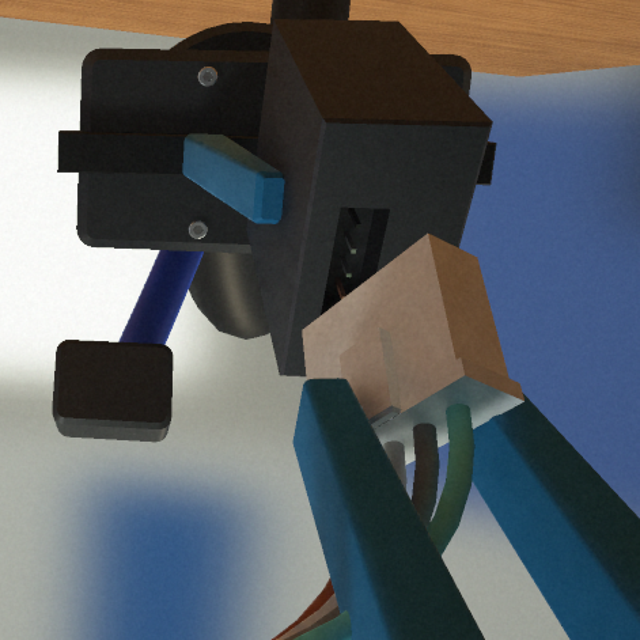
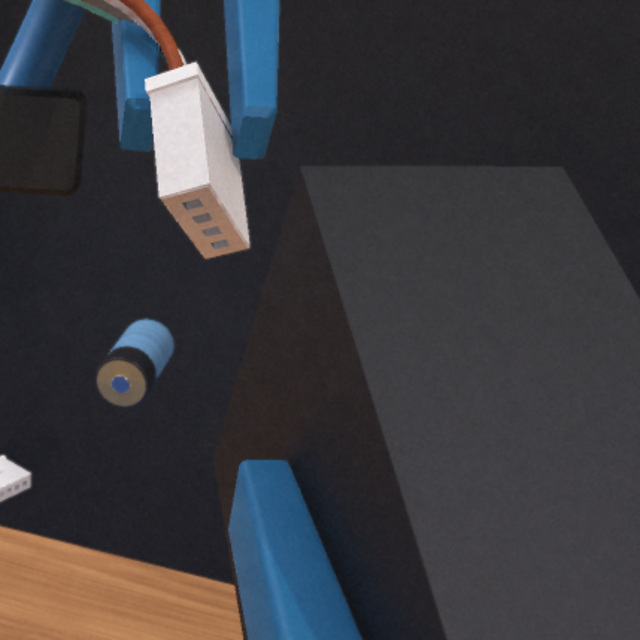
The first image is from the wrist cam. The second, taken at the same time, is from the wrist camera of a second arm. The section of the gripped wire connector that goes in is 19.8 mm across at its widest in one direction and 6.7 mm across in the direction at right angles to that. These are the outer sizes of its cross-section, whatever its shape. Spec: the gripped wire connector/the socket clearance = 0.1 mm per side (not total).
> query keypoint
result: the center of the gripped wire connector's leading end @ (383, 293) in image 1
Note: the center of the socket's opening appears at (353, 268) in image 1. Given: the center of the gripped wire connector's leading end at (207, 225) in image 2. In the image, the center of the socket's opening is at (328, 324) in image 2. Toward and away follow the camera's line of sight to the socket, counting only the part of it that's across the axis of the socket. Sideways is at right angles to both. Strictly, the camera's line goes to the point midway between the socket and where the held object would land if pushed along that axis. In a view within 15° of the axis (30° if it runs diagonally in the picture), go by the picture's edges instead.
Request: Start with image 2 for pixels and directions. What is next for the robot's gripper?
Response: Swing the gripped wire connector's rear end 5 degrees left and 18 degrees to the far side, pivoting on its leading end. Roll it 29 degrees counterclockwise, as seen from its rear end. Move the gripped wire connector 10.7 mm right and 12.0 mm to the near side. Then push it straight in.

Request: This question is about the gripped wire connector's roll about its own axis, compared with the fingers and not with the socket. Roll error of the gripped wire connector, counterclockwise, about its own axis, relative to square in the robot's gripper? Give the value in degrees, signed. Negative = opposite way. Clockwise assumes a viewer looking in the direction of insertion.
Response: -26
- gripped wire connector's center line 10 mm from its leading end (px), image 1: (396, 367)
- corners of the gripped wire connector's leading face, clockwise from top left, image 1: (301, 328), (427, 231), (476, 255), (346, 347)
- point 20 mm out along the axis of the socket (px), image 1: (384, 343)
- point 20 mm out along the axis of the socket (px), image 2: (292, 199)
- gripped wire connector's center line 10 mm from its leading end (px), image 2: (200, 162)
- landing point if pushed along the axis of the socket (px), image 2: (244, 413)
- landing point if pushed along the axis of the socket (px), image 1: (330, 175)
